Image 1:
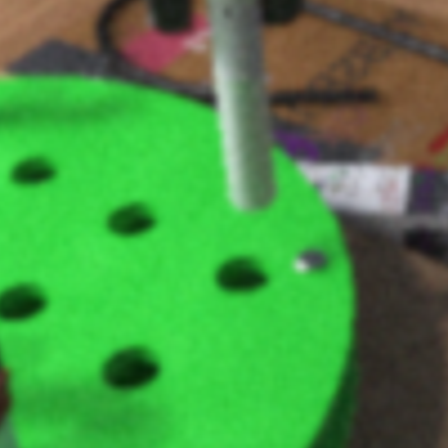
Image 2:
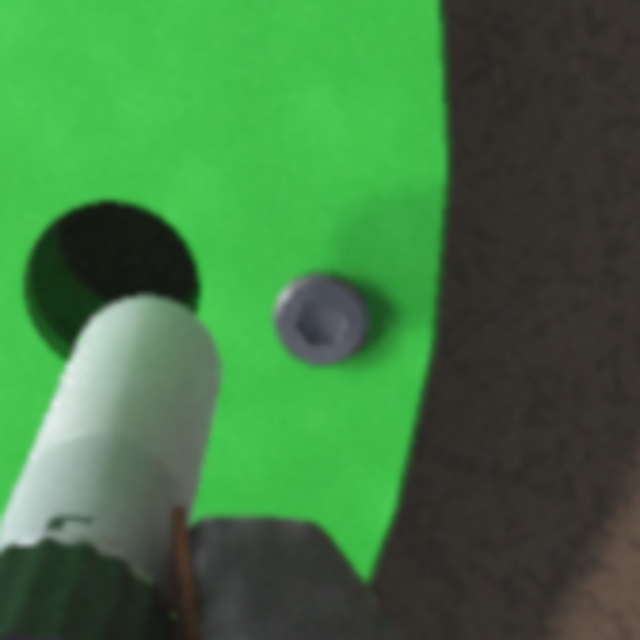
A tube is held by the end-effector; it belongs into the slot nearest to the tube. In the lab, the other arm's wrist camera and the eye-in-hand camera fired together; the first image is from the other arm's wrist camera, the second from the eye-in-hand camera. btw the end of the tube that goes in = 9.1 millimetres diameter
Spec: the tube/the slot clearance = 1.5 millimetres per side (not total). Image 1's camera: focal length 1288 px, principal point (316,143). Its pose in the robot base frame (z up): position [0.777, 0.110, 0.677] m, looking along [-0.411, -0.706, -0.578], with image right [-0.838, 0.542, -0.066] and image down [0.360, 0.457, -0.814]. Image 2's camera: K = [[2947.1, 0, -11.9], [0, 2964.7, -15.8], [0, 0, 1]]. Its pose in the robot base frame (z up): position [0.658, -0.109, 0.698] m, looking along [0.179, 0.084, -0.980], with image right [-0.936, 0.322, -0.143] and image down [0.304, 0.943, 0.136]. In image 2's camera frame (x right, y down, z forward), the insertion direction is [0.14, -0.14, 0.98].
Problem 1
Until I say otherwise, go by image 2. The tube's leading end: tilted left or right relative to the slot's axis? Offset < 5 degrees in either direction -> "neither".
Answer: neither
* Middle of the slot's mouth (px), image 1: (243,274)
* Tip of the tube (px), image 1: (255,199)
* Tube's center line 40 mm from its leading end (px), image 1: (235,21)
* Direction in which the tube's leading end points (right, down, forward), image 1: [0.06, 0.81, 0.58]
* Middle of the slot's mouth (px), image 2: (111,288)
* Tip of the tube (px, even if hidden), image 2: (149,366)
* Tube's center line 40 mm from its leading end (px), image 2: (79,587)
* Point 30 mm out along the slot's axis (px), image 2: (58,412)
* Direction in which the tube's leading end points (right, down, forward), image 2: [0.14, -0.14, 0.98]
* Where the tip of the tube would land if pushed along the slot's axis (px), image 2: (174,293)
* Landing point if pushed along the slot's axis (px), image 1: (263,270)
